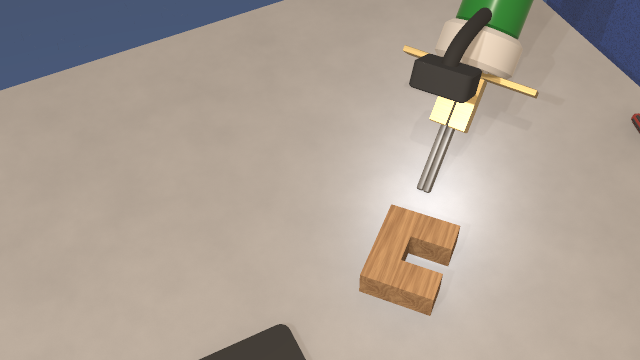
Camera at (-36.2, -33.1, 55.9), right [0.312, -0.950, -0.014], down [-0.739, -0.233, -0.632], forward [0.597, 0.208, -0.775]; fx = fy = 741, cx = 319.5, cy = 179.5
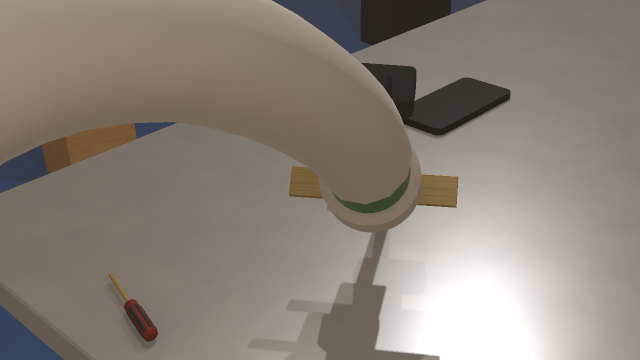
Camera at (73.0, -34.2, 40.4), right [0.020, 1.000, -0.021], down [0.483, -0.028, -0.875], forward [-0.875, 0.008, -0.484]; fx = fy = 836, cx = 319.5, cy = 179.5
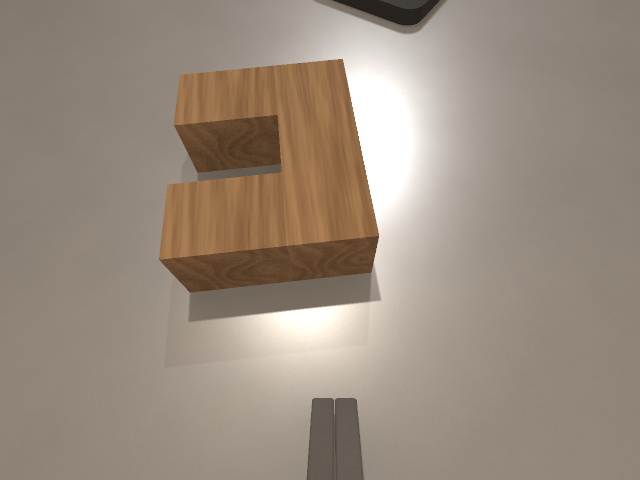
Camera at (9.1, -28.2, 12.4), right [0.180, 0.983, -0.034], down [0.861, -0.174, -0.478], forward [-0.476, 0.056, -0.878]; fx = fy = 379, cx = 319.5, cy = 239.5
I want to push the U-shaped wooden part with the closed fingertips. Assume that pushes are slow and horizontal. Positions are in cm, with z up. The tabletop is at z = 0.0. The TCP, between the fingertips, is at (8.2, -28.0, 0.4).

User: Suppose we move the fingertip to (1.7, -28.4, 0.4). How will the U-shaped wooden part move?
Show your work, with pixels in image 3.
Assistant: The push goes from (334, 410) to (288, 224).
In image 3, it goes mostly up.
The center of mass is at (279, 168). Projected to the push's height, it's at (282, 183).
The push's line passes through the center of mass.
Pushing up, through the center of mass, slides it with almost no turn.
Answer: It slides along with almost no turn.

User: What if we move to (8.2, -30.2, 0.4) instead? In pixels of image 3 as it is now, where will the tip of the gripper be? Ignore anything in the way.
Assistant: (260, 425)
